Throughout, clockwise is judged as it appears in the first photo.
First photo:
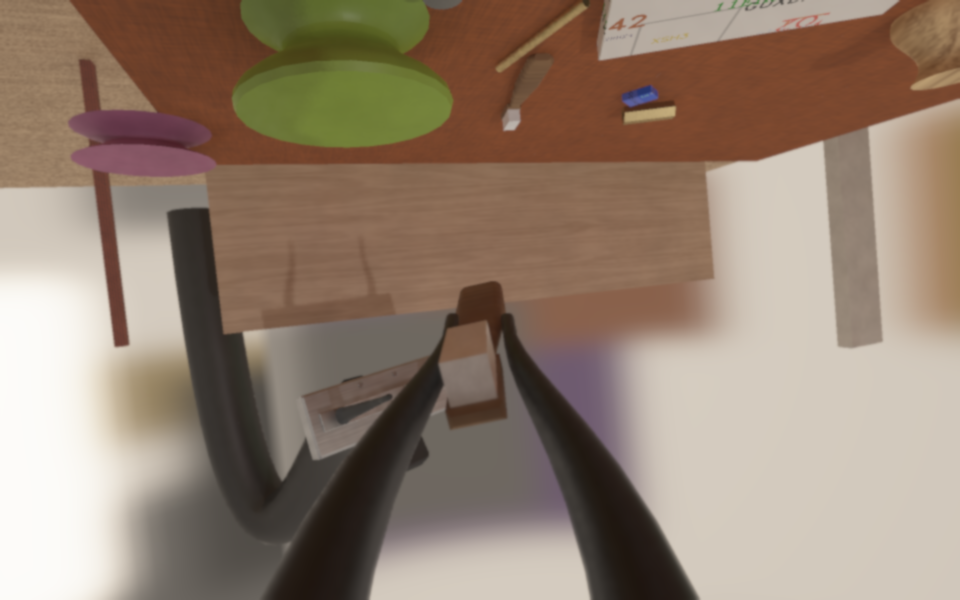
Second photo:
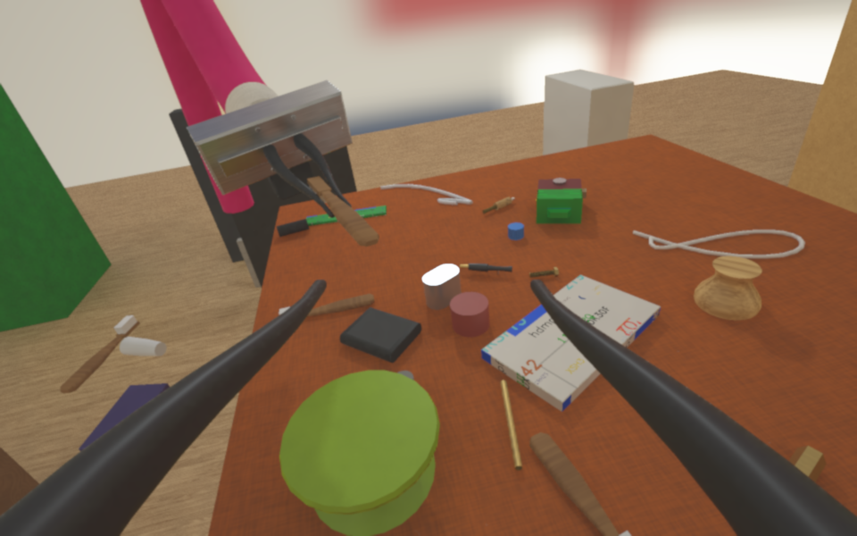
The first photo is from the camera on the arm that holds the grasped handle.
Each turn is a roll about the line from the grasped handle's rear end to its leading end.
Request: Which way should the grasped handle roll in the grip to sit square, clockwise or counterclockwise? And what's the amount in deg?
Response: 13 degrees clockwise
